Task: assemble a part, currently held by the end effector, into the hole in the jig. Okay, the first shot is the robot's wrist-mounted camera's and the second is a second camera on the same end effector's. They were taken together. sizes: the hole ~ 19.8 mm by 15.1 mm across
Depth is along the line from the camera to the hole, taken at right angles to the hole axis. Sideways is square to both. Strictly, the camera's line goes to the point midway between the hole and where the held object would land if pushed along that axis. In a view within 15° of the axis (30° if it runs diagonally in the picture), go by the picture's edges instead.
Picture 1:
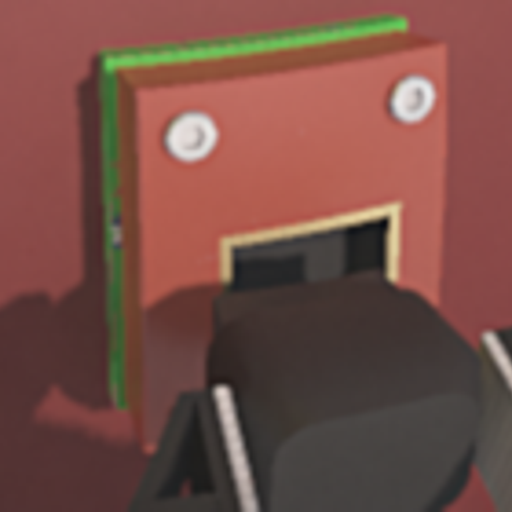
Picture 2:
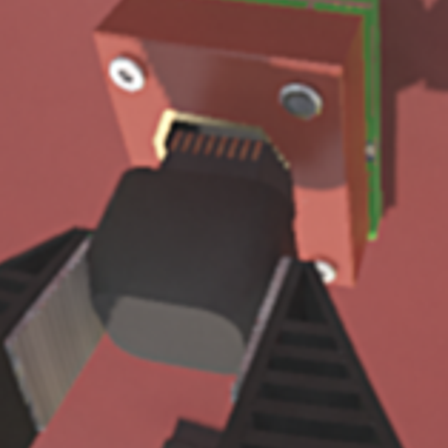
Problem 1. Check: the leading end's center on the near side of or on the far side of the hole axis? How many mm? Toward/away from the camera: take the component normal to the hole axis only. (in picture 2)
Near side, 4.9 mm

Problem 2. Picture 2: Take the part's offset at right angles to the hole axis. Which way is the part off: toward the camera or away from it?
Toward the camera, 4.9 mm.

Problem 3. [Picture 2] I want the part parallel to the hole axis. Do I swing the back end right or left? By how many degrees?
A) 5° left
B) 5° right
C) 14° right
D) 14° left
A

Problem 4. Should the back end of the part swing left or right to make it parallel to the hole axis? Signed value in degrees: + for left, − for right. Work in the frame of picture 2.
5
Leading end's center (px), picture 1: (296, 336)
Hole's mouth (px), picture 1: (311, 285)
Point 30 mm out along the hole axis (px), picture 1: (430, 408)
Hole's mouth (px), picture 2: (221, 161)
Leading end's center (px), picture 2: (227, 171)
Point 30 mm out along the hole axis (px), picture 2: (141, 321)
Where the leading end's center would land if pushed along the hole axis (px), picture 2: (239, 147)
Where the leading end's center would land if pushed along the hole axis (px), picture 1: (281, 317)
